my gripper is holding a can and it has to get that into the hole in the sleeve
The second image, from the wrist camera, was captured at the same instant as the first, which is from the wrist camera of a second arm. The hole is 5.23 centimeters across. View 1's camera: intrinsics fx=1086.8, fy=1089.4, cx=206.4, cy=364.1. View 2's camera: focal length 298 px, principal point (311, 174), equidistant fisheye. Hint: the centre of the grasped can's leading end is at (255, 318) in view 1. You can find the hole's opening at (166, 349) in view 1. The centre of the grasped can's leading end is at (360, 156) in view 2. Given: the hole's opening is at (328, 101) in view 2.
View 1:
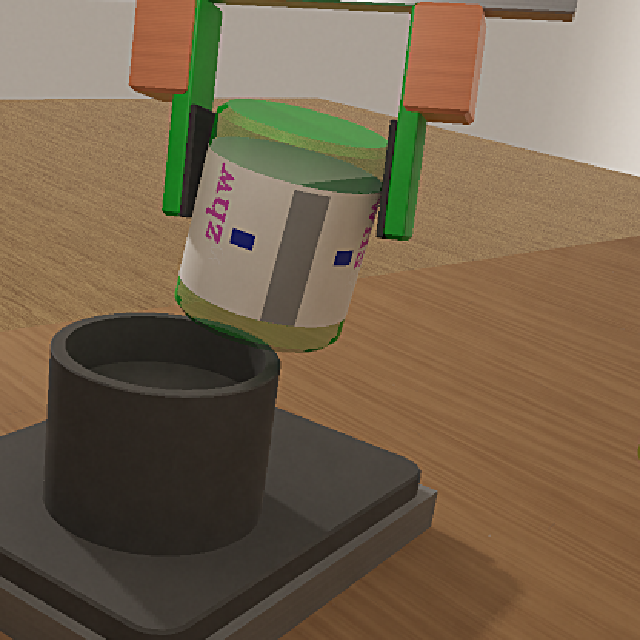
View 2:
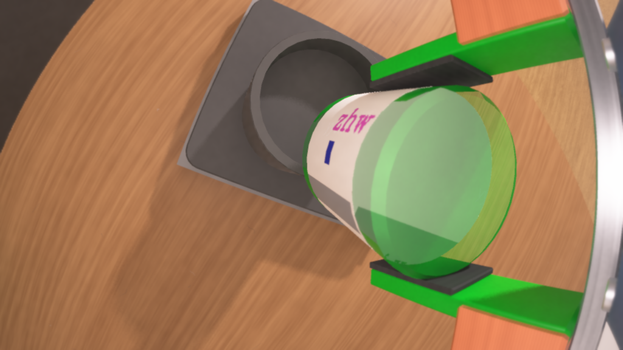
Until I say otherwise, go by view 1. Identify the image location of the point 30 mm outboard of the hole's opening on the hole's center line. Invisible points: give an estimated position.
(176, 237)
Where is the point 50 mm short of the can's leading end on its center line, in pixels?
(305, 129)
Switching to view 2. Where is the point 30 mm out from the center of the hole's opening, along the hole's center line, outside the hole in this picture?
(363, 85)
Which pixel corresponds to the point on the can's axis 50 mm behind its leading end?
(459, 188)
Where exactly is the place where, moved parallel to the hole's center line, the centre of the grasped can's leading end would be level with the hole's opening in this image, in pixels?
(348, 155)
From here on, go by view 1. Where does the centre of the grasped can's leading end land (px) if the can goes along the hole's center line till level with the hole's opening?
(251, 354)
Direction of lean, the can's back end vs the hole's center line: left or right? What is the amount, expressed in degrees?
Right, 7.3 degrees
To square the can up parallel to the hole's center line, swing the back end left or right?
Left
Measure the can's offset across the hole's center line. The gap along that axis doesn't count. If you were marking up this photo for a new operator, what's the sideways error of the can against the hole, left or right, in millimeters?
Right, 22.2 mm
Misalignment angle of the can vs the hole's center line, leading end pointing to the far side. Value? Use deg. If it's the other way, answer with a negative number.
1.8
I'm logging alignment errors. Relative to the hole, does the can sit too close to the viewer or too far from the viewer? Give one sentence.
It sits too far from the viewer.
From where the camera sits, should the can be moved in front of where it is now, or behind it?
in front
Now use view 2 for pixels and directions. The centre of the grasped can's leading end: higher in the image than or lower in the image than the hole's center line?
Lower
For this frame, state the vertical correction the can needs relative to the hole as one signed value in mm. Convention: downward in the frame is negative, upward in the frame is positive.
+22.1 mm
